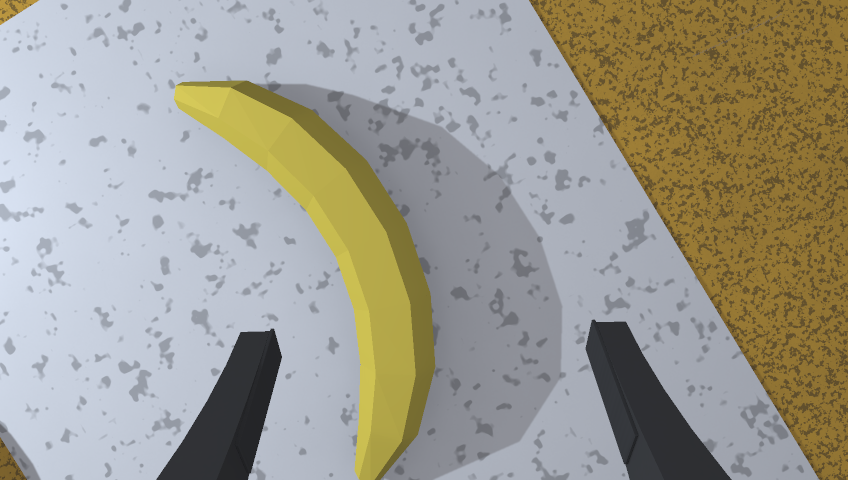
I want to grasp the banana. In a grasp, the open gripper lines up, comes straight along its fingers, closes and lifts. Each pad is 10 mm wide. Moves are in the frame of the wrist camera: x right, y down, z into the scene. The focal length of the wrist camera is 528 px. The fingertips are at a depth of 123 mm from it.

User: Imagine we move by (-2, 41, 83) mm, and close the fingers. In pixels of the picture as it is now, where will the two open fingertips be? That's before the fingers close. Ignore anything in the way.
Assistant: (330, 406) and (515, 402)

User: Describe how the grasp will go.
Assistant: It's held firmly, and lifts cleanly.
